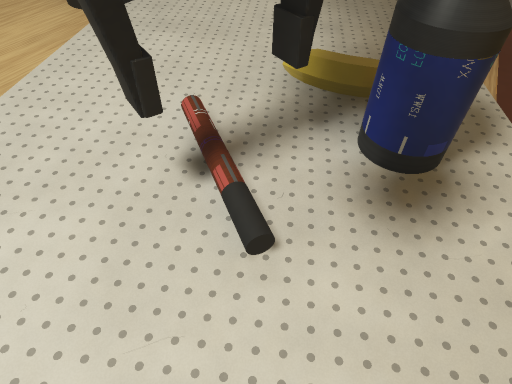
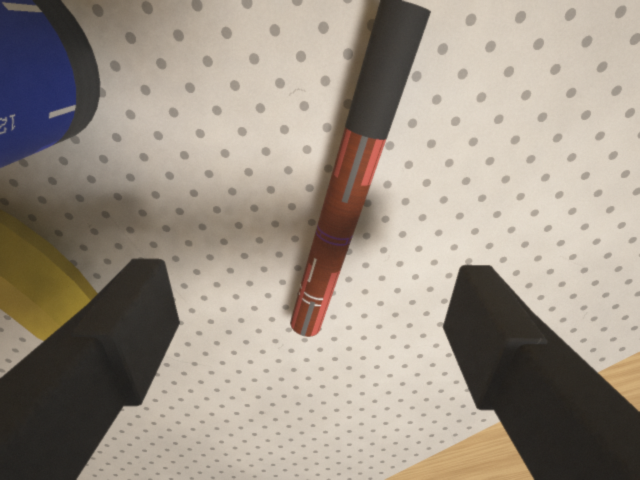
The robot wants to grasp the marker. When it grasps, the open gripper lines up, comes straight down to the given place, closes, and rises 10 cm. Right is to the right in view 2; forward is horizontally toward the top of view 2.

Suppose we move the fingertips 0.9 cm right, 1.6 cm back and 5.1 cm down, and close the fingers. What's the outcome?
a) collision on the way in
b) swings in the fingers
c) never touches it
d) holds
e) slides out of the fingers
d

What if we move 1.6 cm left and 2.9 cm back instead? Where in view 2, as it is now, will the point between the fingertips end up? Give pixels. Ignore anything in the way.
[267, 360]

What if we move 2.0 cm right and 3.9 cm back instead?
[370, 378]

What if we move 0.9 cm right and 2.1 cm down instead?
[339, 257]

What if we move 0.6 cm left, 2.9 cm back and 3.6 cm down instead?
[301, 292]
